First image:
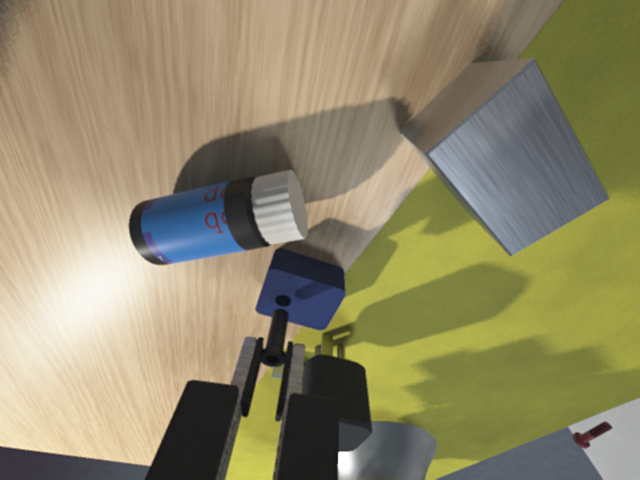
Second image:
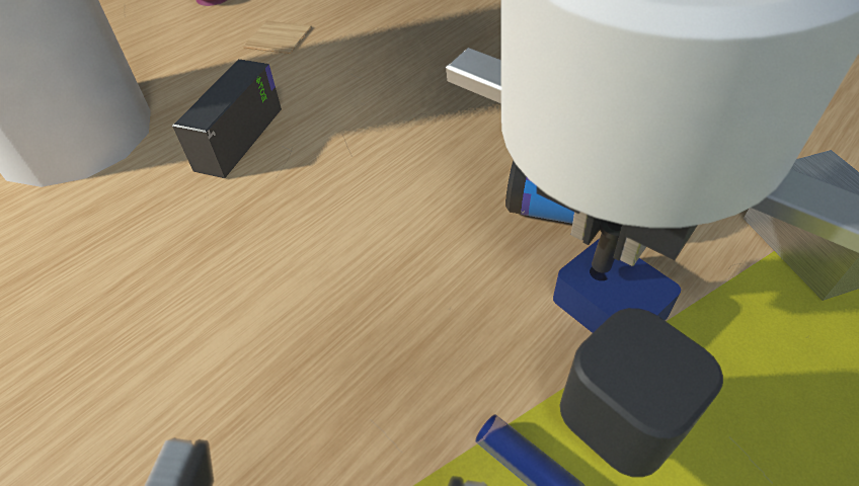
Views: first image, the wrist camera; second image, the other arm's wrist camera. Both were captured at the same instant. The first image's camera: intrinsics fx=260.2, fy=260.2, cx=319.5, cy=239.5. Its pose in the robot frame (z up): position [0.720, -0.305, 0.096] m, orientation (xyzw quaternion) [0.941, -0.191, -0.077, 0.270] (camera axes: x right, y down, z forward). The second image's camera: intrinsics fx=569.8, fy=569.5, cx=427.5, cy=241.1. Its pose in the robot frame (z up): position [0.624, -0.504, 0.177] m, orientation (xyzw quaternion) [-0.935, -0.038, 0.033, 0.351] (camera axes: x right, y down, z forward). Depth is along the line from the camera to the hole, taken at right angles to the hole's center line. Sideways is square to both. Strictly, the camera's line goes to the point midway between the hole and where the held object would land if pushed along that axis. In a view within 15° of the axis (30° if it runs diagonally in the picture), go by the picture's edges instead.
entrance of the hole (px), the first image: (283, 300)
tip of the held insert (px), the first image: (280, 314)
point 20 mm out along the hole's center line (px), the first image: (274, 340)
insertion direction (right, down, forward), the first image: [0.04, -0.54, 0.84]
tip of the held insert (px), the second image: (601, 265)
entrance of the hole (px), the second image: (600, 272)
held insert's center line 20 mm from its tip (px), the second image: (615, 226)
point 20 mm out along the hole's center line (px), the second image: (611, 235)
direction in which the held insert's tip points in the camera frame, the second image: [0.01, 0.65, 0.76]
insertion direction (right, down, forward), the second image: [0.03, 0.66, 0.75]
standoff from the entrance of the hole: 6.1 mm
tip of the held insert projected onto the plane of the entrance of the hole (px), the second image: (598, 275)
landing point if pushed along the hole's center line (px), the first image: (283, 303)
